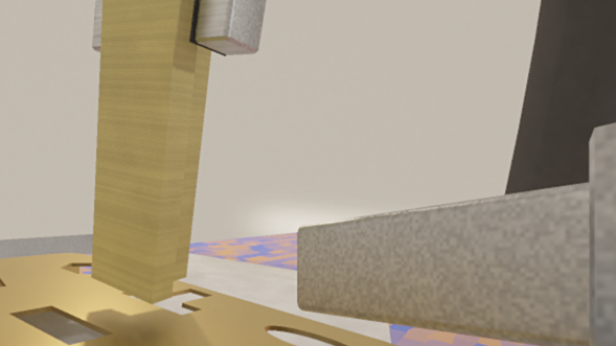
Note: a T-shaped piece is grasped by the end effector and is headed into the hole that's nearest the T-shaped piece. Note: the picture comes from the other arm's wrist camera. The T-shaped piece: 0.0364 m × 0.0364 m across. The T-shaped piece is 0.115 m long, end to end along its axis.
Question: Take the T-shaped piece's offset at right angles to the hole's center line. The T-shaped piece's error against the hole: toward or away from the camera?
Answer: Toward
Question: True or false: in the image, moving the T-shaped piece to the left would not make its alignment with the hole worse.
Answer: False
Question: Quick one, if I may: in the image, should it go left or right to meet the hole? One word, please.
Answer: right
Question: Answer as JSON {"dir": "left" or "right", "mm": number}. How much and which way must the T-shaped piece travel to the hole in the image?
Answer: {"dir": "right", "mm": 13.3}
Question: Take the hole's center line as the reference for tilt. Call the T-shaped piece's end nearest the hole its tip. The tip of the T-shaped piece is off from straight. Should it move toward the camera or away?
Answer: toward
